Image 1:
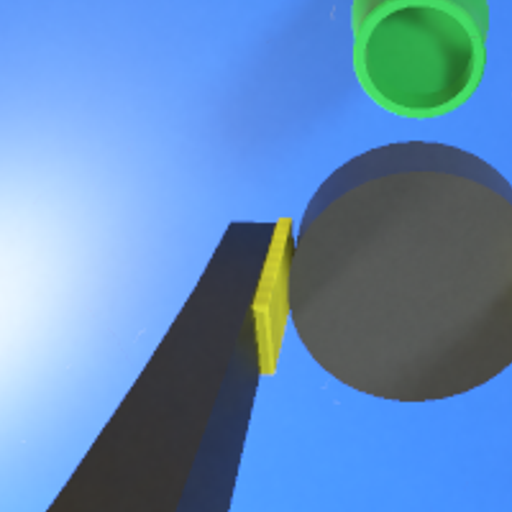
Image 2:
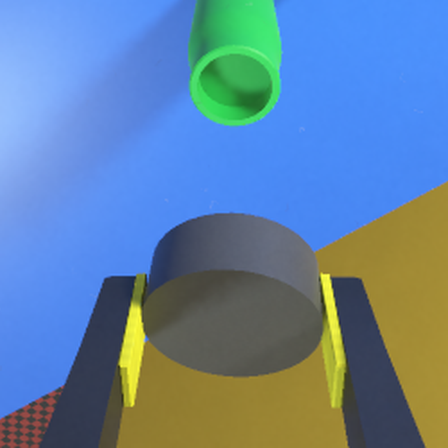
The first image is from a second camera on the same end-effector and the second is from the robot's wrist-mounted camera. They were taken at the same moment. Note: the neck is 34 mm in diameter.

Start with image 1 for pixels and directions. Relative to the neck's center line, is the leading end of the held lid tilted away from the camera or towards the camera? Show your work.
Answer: Leading end at [415, 251]
10 mm back along its center line: [418, 280]
If it were straight, that would be at [414, 289]
The difference has a component of 8.2 px towards the camera
At about 5.32 px/mm, that's 8.2 / 5.32 = 1.5 mm
Its rear end leans asin(1.5 / 10) = 9° that way, so its leading end points away from the camera
Answer: Away
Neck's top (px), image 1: [419, 59]
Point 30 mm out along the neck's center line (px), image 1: [418, 108]
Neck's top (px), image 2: [234, 87]
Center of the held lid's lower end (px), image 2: [234, 268]
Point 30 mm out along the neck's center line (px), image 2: [234, 133]
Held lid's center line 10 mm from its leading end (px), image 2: [232, 310]
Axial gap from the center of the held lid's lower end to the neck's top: 85.5 mm
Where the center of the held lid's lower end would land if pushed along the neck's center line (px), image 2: [234, 87]
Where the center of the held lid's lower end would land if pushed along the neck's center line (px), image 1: [419, 59]
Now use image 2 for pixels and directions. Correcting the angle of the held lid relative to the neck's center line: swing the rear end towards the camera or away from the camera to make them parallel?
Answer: Towards
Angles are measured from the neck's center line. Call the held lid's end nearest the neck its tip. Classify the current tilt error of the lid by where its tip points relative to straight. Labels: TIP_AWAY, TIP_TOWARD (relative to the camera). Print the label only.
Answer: TIP_TOWARD
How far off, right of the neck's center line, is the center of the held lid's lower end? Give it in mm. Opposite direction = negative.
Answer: 0.0
